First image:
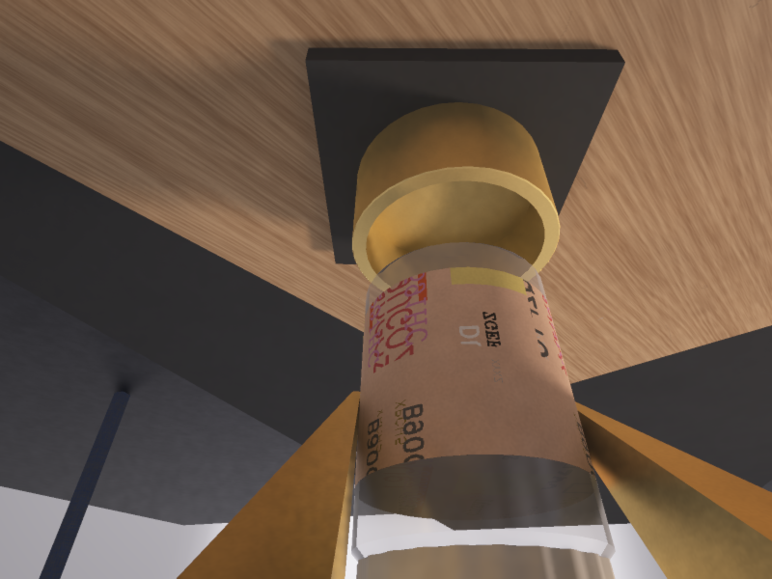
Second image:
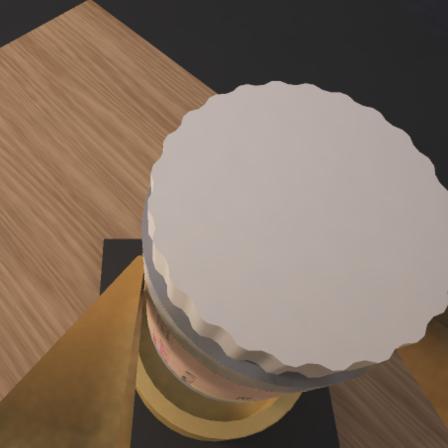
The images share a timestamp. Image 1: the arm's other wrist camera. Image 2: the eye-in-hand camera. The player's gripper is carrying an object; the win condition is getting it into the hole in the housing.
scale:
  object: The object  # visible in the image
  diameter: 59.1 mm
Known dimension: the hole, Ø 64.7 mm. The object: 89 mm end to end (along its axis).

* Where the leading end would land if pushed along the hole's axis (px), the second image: x=222, y=322
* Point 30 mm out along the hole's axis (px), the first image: x=460, y=318
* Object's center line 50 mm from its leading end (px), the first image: x=466, y=446
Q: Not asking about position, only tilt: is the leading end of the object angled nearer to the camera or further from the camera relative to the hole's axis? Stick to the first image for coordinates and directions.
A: Further
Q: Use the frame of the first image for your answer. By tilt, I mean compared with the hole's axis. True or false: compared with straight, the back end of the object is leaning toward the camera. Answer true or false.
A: true
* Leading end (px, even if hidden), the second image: x=230, y=307
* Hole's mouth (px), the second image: x=218, y=325
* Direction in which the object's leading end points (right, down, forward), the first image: [0.02, -0.77, 0.63]
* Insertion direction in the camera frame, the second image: [-0.03, 0.56, 0.83]
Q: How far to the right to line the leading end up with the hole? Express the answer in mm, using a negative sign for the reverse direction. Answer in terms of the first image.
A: 2
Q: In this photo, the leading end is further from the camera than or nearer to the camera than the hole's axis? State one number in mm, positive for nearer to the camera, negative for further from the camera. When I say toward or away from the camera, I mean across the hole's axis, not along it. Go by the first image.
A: -1
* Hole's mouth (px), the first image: x=453, y=250
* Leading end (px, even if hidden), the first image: x=452, y=299
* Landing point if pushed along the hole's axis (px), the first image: x=447, y=252
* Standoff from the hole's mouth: 22 mm
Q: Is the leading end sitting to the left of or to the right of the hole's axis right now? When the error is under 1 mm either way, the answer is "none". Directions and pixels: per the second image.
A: Right
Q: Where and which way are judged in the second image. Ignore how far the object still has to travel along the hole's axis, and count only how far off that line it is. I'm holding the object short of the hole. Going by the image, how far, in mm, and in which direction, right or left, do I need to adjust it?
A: 2 mm, left
